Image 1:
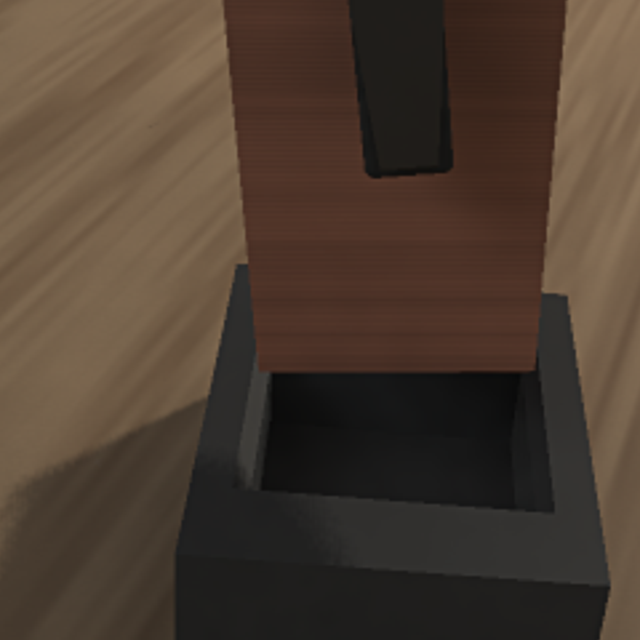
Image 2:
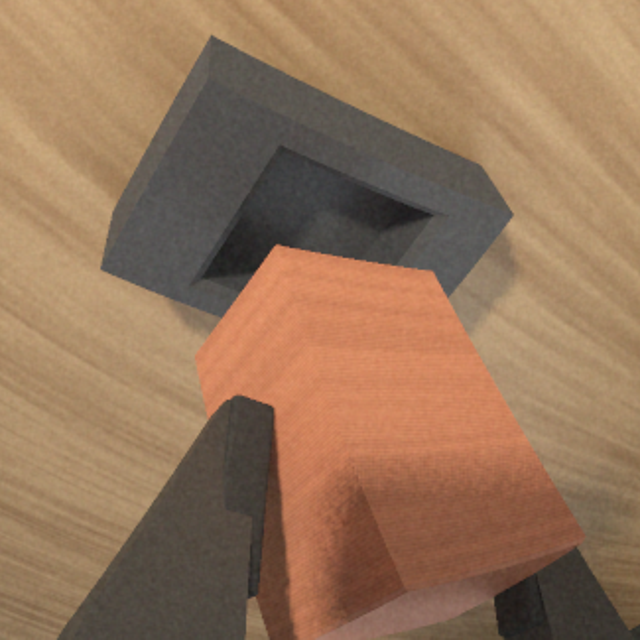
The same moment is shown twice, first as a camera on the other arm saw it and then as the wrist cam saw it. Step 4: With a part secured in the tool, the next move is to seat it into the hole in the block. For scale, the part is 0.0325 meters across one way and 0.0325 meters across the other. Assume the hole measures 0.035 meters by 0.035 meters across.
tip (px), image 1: (396, 285)

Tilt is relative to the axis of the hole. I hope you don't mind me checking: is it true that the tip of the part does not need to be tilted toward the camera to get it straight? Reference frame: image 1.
No

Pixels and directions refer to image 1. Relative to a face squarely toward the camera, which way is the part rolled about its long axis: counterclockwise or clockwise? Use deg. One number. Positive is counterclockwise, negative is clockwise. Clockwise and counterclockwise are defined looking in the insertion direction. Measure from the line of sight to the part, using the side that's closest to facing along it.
+0.4
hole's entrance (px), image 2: (318, 255)
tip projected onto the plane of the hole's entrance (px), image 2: (301, 256)

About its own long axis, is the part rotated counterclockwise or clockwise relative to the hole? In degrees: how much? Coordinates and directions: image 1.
counterclockwise, 1.9 degrees

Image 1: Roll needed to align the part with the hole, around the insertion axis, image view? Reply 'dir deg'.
cw 1.9
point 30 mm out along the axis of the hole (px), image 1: (419, 202)
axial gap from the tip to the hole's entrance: 17.1 mm
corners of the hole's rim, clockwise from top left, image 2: (283, 157), (436, 220), (348, 333), (201, 283)
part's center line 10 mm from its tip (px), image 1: (396, 221)
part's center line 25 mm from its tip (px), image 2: (356, 431)
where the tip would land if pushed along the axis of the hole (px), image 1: (385, 400)

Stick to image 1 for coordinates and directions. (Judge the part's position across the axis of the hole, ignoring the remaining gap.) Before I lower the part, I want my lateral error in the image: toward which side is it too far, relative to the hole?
The left.

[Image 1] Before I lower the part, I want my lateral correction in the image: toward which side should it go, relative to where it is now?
The right.
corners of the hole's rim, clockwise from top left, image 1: (273, 333), (523, 356), (538, 502), (250, 479)
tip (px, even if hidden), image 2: (312, 314)

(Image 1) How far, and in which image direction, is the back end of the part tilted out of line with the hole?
4.3° to the left

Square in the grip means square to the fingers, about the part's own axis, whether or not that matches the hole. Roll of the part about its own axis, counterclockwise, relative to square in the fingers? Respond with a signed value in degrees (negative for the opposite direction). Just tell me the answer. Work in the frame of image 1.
-1.4

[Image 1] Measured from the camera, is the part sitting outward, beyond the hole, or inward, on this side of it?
Outward

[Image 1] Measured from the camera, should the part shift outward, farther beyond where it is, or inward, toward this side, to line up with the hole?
Inward
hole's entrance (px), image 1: (398, 413)
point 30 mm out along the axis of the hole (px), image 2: (342, 363)

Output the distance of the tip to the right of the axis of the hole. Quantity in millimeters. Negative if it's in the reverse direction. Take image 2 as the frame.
-3.3

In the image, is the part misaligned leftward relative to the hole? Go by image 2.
Yes

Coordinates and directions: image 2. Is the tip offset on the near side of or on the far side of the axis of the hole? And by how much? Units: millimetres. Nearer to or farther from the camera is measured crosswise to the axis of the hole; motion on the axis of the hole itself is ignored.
near side, 0.4 mm
